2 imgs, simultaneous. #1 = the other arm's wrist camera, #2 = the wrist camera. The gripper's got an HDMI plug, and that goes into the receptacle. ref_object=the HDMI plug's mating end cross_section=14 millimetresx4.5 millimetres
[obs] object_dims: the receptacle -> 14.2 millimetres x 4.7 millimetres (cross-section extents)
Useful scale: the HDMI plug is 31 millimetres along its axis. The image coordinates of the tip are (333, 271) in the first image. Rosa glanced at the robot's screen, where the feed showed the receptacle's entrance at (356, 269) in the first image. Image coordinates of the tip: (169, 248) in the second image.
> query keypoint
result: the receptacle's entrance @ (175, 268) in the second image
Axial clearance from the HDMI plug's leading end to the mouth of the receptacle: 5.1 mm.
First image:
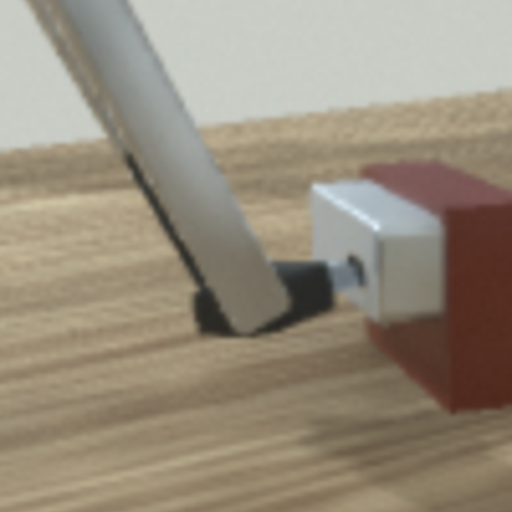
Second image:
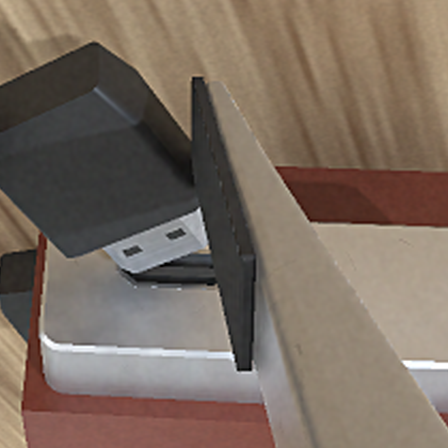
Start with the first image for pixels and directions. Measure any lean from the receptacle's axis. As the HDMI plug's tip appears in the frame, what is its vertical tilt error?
Tip tilted up

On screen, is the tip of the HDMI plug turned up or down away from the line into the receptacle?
up

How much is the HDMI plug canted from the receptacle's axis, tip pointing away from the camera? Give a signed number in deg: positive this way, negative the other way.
29

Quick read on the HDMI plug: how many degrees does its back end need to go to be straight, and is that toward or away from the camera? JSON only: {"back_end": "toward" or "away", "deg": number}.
{"back_end": "away", "deg": 29}

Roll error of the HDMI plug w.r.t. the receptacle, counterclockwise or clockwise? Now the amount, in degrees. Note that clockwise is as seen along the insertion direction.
counterclockwise, 5°

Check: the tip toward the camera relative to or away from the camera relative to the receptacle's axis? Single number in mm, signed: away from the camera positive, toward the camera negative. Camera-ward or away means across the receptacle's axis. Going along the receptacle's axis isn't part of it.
-1

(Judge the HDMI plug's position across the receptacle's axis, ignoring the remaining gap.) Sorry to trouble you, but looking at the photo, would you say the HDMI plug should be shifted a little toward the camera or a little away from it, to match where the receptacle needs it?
away
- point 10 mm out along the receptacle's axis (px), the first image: (308, 273)
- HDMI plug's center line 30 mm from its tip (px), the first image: (223, 315)
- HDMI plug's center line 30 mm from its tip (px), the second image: (39, 96)
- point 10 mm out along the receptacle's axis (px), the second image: (178, 226)
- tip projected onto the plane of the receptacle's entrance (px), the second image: (168, 268)
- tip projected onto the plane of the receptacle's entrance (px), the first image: (357, 269)
